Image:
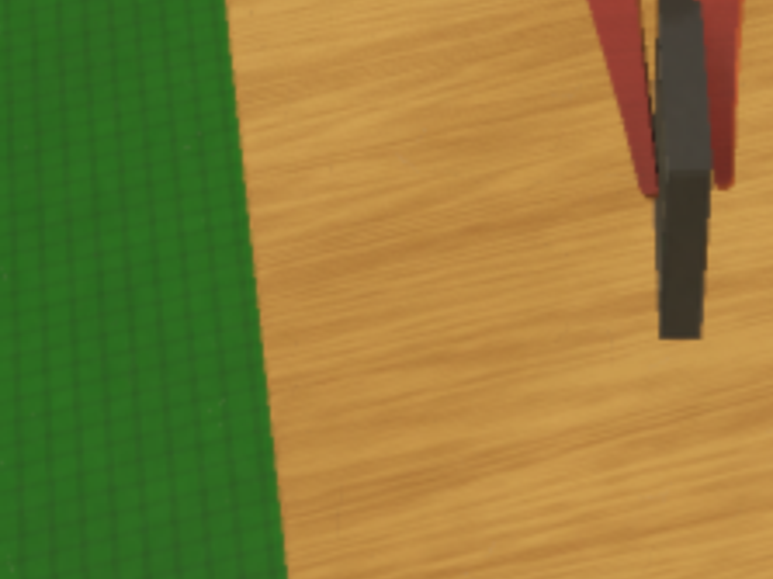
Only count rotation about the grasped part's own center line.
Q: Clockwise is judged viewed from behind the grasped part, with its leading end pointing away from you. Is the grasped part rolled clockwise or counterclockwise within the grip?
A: Counterclockwise
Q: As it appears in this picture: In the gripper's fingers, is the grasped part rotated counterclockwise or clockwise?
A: Clockwise
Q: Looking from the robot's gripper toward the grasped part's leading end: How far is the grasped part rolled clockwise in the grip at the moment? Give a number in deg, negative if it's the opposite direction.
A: -10
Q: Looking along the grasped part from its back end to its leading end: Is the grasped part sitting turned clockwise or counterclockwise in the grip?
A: Counterclockwise
